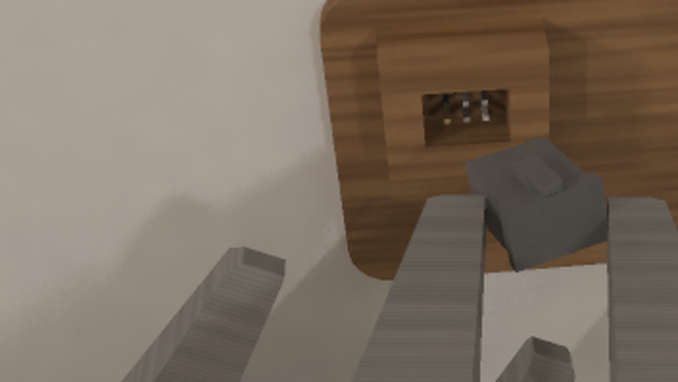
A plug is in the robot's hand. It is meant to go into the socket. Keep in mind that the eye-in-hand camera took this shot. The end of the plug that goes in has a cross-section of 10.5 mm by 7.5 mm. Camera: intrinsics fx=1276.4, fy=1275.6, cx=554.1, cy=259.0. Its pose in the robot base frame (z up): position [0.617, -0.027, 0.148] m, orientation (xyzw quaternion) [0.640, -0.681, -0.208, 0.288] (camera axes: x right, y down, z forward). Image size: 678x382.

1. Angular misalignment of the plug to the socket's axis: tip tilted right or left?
Left
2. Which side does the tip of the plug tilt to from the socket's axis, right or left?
Left
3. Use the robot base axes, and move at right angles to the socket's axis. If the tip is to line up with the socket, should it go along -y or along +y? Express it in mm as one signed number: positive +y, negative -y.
4.3
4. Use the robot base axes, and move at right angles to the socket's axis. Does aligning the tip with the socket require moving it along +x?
Yes
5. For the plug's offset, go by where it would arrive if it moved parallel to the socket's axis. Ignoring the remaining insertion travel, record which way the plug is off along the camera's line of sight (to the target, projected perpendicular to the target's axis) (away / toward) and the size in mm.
Away, 2.1 mm
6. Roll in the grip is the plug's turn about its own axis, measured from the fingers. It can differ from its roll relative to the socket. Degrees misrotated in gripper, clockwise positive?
-11°
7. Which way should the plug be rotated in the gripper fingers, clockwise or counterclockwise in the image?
Clockwise
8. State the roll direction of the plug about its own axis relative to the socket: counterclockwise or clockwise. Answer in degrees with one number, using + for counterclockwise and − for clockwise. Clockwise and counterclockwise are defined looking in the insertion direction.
6
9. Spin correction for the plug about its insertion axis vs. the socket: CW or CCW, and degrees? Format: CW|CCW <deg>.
CW 6
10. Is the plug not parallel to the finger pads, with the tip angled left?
Yes
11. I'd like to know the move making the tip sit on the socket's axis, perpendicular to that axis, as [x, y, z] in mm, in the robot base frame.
[1.8, 4.3, 0.0]
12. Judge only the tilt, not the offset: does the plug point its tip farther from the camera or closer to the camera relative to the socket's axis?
Farther
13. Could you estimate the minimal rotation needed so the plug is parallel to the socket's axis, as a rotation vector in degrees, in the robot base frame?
[-16, -14, 0]
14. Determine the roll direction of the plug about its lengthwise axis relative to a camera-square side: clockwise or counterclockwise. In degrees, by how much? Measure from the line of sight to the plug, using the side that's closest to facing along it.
Clockwise, 30°
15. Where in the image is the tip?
[509, 175]
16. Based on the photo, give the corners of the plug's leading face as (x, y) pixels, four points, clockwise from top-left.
[463, 161], [542, 135], [552, 189], [475, 215]
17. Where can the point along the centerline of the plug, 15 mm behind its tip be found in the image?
[555, 222]
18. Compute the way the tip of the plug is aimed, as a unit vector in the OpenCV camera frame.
[-0.38, -0.41, 0.83]
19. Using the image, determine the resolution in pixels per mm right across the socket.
7.8
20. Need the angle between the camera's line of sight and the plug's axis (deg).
30°
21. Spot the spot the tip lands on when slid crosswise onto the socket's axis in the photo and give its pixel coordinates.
[473, 166]
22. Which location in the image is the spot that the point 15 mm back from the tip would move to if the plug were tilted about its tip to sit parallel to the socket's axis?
[522, 254]
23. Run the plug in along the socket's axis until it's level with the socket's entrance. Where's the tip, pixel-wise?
[501, 127]
